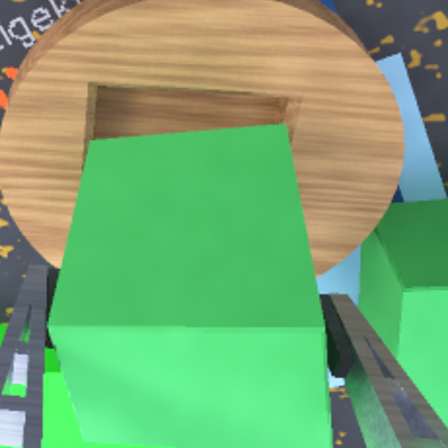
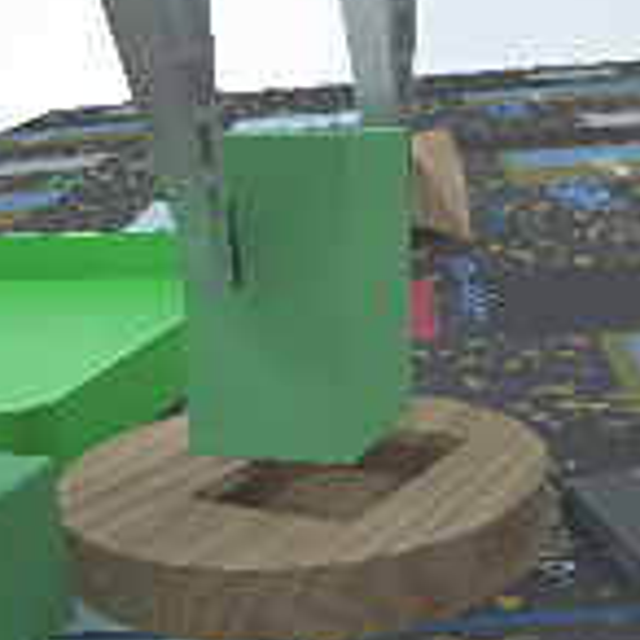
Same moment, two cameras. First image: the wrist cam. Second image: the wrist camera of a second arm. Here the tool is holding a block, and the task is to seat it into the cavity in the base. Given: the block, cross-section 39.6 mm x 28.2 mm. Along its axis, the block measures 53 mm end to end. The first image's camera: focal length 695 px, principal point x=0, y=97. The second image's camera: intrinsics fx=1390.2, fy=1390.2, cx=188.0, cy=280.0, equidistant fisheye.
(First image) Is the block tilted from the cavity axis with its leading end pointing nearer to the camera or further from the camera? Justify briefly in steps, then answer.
Leading end at x=192, y=184
50 mm back along its center line: x=190, y=377
If it were straight, that would be at x=224, y=384
The difference has a component of 6.5 px nearer to the camera
At about 4.15 px/mm, that's 6.5 / 4.15 = 1.6 mm
Its rear end leans asin(1.6 / 50) = 2° that way, so its leading end points further from the camera
Final answer: Further

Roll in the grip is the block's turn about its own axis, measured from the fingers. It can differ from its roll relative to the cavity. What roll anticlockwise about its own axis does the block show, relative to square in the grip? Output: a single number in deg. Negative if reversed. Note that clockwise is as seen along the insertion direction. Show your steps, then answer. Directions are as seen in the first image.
Across its leading end, its midline runs from x=105, y=190 to x=287, y=179
Square in the fingers, that would run from x=104, y=168 to x=284, y=201
So it's rolled about 18° anticlockwise
Final answer: 18

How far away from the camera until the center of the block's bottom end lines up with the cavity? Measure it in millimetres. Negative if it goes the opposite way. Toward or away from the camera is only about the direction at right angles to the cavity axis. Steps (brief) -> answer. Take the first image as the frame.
The first image: leading end at x=192, y=184, cavity at x=183, y=151
The second image: leading end at x=306, y=434, cavity at x=334, y=466
Let g be the gap along the axis, d the offset away from the first image's camera, and s the offset to the right in the first image
s ≈ 0.7 mm
In the first image it looks 7.3 mm out along the axis: 0.59 g + 0.81 d = 7.3
In the second image it looks 6.2 mm out along the axis: 0.94 g + 0.11 d - 0.32 s = 6.2
Solving: g = 6.3 mm, d = 4.4 mm
Final answer: -4.4

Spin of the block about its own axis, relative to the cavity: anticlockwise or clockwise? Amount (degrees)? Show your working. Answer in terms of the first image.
Across its leading end, its midline runs from x=105, y=190 to x=287, y=179
Matched to the cavity, that would run from x=103, y=172 to x=285, y=198
So it's rolled about 15° anticlockwise
Final answer: Anticlockwise, 15°

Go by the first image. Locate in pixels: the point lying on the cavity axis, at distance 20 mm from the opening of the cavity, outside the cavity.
x=192, y=210

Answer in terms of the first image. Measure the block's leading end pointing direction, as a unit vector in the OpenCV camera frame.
[0.24, -0.51, 0.83]

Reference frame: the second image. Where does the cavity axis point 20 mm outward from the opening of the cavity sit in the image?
x=325, y=358

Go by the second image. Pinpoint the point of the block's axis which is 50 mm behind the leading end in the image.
x=299, y=148

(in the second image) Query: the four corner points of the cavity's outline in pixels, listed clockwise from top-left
x=201, y=494, x=326, y=424, x=459, y=439, x=344, y=518

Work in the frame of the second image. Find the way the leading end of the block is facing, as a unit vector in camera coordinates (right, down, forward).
[0.04, 0.99, 0.12]

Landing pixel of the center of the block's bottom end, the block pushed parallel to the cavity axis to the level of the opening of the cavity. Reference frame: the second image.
x=309, y=467

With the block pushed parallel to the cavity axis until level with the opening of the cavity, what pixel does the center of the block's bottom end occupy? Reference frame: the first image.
x=189, y=167
